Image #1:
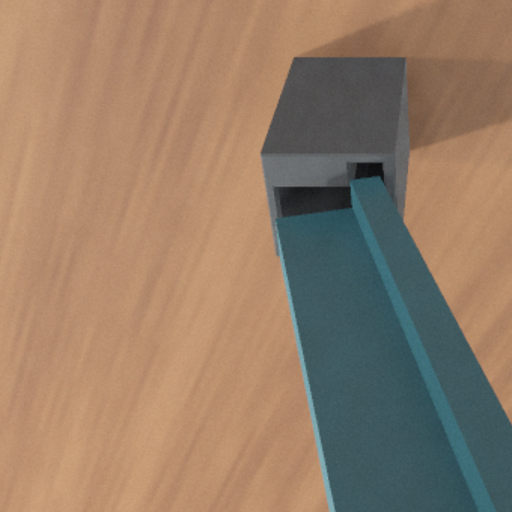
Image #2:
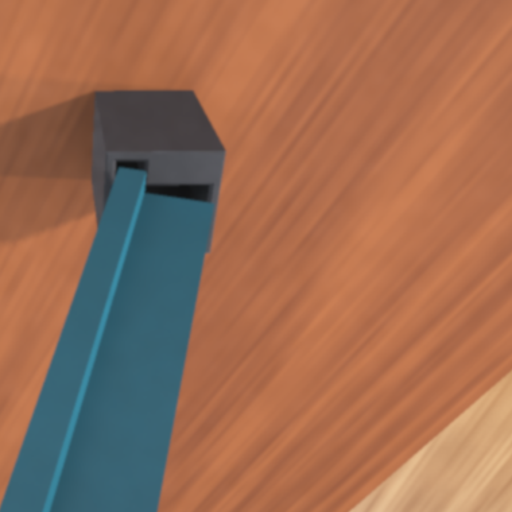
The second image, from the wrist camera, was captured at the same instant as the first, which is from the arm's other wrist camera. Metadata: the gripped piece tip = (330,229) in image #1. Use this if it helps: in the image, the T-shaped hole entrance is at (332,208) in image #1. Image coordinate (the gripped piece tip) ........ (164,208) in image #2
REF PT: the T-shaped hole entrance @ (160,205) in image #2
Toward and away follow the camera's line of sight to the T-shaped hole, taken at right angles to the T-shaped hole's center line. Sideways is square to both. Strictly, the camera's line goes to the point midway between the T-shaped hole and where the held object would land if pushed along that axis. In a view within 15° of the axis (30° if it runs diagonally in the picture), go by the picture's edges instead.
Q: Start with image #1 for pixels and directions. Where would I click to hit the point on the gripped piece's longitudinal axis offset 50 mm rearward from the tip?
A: (380,378)
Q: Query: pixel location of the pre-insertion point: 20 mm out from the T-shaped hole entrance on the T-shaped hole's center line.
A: (318,277)
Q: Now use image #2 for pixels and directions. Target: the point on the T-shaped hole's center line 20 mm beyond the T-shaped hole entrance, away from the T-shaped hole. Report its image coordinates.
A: (174,253)
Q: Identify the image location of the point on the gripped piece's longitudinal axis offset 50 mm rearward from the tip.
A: (114,400)
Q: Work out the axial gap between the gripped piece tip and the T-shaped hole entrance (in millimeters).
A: 4 mm
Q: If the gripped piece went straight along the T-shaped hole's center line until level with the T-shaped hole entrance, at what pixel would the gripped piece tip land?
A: (161,199)
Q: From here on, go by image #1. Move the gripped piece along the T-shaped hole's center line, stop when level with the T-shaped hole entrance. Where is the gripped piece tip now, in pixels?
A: (333,215)
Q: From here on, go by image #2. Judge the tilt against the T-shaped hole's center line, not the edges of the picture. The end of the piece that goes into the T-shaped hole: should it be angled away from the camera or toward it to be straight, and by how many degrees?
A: Away from the camera, 6.7°
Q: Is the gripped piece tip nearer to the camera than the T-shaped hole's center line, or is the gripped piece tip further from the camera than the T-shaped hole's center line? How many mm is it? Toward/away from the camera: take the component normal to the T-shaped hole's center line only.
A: Nearer, 1 mm
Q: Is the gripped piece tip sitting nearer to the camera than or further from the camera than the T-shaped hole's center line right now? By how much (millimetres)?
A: Nearer, 1 mm
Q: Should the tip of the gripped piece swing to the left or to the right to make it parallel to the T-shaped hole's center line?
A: Left
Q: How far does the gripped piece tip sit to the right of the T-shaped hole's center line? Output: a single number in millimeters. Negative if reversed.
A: 1
